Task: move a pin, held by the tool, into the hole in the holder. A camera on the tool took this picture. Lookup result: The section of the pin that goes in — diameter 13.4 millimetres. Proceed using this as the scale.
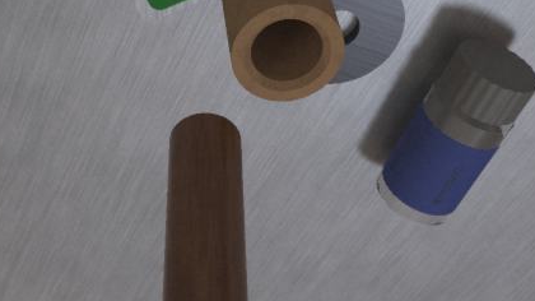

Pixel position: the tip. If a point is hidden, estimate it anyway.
(205, 136)
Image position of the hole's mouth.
(287, 55)
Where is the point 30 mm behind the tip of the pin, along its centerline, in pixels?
(205, 252)
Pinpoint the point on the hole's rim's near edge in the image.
(284, 23)
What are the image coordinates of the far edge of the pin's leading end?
(209, 158)
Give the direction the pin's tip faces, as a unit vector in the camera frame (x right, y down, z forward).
[0.00, -0.73, 0.69]
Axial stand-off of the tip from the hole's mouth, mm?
11.7 mm
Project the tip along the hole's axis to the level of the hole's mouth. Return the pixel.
(201, 99)
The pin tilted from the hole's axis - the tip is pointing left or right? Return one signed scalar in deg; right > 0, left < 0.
4
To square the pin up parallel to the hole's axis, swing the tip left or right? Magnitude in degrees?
left, 4°
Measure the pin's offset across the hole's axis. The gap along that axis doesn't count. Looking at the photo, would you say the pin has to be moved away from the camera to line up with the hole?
No
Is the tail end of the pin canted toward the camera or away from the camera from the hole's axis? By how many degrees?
toward, 1°
